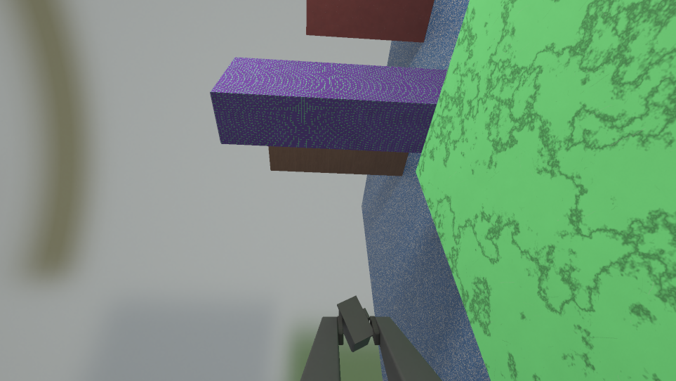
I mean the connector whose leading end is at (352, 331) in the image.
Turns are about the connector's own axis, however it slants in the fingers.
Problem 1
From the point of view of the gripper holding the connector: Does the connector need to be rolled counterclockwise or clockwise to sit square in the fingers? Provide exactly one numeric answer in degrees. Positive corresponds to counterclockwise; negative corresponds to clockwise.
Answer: -24.1
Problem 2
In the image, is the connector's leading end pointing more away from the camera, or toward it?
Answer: Away
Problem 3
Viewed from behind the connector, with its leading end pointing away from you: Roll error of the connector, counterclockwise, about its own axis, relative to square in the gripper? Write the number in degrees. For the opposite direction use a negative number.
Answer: 24.1
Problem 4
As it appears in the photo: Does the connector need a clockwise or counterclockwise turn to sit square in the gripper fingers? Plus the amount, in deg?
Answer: 24.1 degrees clockwise
